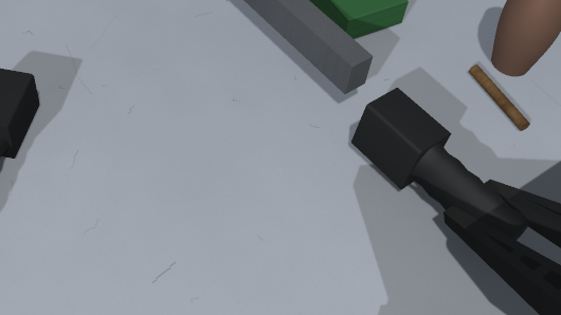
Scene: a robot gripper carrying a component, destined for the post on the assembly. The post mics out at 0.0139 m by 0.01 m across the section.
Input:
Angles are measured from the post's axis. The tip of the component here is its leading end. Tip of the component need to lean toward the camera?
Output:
No
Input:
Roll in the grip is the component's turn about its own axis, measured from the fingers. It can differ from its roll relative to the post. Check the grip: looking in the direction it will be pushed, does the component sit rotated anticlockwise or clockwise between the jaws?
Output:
It sits rotated clockwise between the jaws.
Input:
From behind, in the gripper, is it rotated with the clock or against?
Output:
with
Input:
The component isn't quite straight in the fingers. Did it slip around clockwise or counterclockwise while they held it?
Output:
It slipped around clockwise, 12 degrees.
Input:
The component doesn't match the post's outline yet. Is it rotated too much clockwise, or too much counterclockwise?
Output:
It's rotated too much clockwise.
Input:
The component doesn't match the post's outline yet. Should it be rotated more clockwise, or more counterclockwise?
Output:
It should be rotated more counterclockwise.
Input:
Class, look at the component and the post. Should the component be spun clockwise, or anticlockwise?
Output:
anticlockwise
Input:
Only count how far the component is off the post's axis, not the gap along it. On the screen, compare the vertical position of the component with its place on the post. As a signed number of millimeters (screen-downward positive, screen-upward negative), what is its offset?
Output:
+7 mm
